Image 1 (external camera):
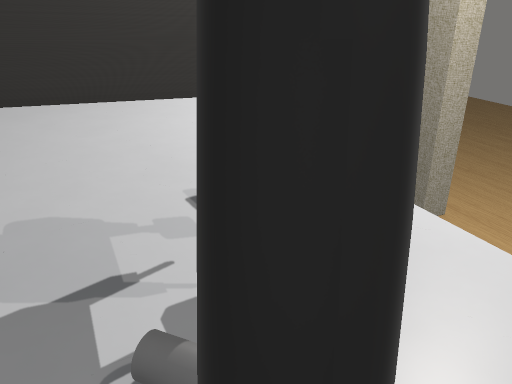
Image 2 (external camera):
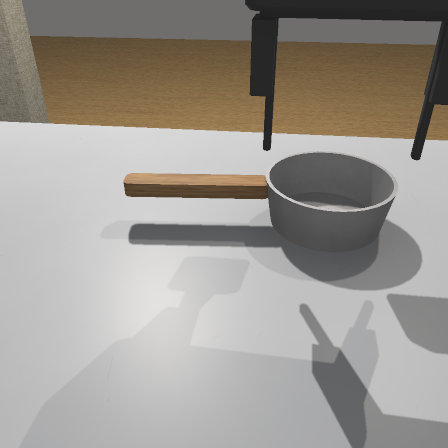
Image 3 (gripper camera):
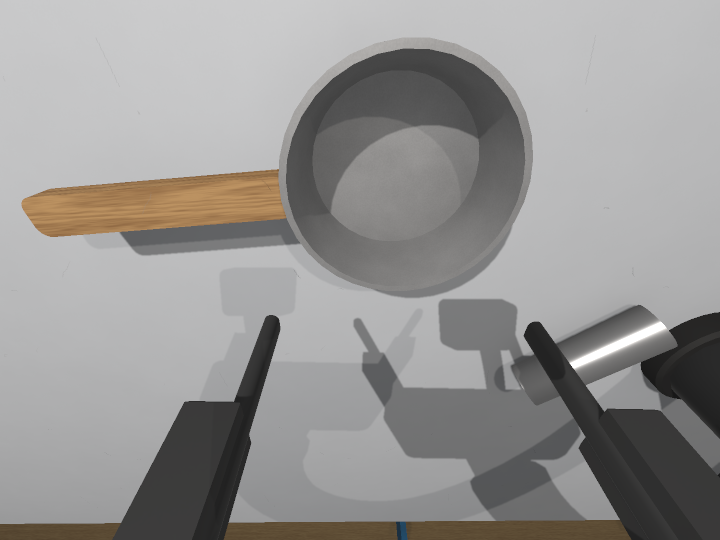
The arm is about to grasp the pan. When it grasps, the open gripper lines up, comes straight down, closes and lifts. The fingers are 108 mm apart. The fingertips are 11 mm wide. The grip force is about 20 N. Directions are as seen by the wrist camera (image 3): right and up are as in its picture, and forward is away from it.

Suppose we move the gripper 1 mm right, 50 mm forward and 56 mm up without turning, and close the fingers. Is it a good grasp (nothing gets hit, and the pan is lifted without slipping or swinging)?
No
